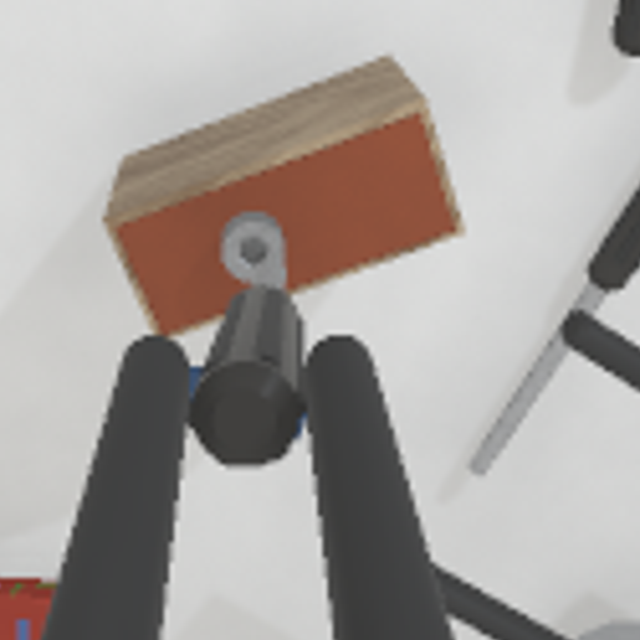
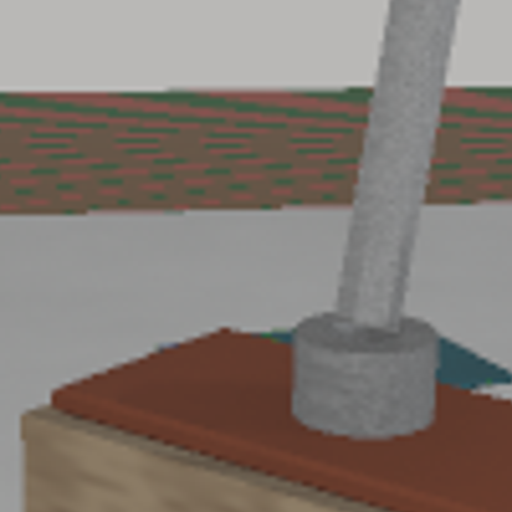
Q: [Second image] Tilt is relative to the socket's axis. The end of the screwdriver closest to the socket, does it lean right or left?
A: It leans left.

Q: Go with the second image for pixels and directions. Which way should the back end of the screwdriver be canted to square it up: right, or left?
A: It should be canted left.

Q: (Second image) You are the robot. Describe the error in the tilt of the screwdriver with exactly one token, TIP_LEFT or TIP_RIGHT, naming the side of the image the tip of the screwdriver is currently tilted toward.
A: TIP_LEFT

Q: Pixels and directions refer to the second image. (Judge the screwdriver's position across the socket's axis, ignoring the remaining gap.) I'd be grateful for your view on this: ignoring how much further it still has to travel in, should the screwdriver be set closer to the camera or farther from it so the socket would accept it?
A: farther

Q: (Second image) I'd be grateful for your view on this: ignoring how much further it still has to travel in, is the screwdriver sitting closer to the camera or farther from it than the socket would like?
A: closer

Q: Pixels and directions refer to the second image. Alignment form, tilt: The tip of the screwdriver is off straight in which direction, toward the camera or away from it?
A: The tip is off straight by 10.2° toward the camera.

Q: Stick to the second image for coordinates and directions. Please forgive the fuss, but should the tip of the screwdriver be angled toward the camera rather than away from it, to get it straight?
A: No
